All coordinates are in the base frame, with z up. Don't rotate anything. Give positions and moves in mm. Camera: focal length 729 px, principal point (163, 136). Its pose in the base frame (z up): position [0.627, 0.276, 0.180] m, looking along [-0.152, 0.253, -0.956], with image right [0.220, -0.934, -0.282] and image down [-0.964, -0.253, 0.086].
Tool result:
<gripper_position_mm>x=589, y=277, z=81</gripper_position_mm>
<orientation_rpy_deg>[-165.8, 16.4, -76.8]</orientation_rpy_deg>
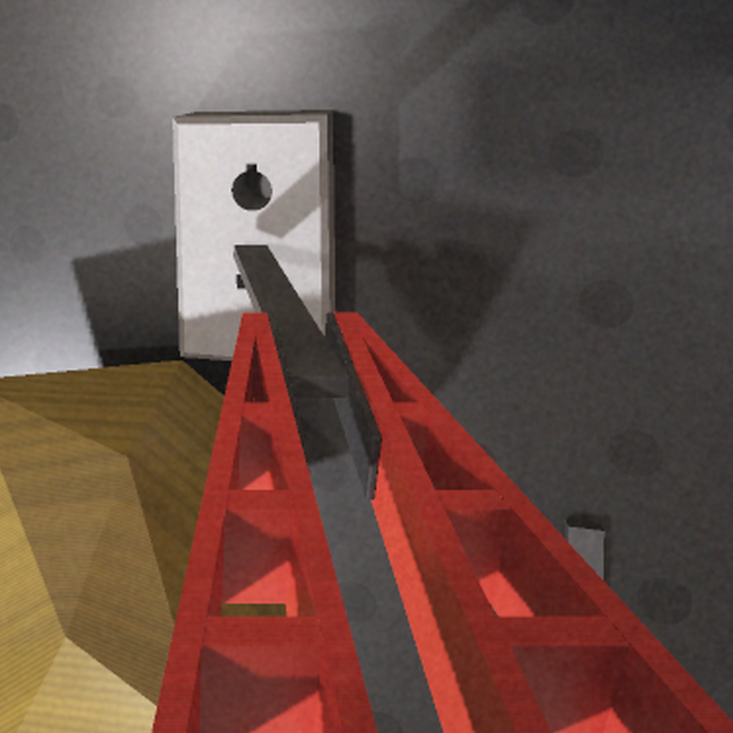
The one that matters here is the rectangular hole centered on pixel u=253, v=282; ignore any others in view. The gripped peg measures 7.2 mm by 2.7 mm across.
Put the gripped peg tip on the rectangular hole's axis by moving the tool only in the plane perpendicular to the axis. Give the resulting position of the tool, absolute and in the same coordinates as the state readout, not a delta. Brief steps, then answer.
Now at x=589, y=277, z=81
Move by x=-8, y=-2, z=0
x: 589 - 8 = 581
y: 277 - 2 = 275
z: 81 + 0 = 81
Answer: x=581, y=275, z=81
